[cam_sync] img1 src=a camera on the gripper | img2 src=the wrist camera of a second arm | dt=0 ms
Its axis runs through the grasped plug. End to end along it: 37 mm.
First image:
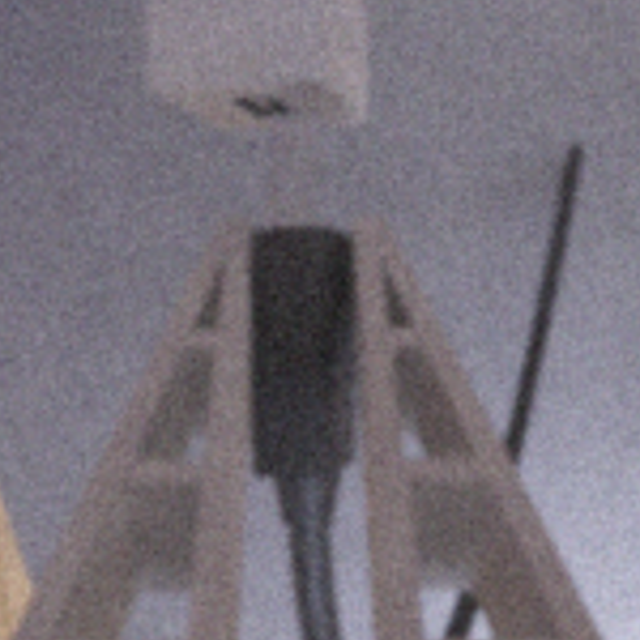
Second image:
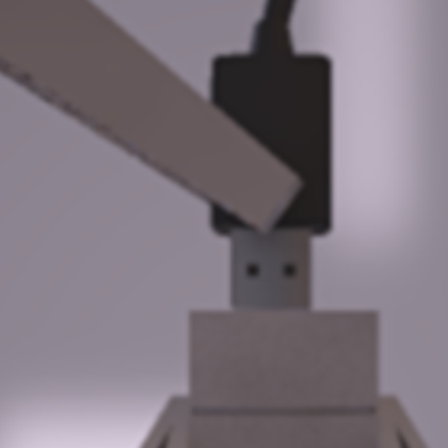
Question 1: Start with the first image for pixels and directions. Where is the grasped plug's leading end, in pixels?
[303, 121]

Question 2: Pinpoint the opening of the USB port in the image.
[266, 107]

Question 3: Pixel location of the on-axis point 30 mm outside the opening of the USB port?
[268, 380]

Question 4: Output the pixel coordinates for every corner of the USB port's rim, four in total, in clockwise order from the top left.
[229, 98], [273, 96], [300, 115], [260, 117]

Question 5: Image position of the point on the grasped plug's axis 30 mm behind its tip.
[306, 400]

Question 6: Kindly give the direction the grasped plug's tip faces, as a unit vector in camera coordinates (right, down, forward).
[-0.01, -1.00, 0.03]

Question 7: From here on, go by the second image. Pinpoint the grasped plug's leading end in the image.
[271, 310]

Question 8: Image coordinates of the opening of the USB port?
[283, 319]

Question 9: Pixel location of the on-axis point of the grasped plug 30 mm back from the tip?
[271, 112]

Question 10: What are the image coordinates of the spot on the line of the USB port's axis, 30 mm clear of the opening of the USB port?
[283, 113]

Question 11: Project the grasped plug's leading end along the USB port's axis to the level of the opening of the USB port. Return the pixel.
[271, 324]

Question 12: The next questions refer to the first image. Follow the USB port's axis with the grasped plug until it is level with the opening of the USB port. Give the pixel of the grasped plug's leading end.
[303, 102]

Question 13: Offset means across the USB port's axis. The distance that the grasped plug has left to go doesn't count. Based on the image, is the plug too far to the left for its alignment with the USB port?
No

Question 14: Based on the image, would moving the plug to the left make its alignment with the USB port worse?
No

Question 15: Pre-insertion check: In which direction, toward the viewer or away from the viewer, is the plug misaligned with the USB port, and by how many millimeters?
Toward the viewer, 2.9 mm

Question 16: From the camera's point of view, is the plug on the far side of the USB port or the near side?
The near side

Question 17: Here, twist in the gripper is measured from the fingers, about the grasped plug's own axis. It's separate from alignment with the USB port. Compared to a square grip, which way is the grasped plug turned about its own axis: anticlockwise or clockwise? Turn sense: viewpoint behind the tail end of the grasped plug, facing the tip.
anticlockwise
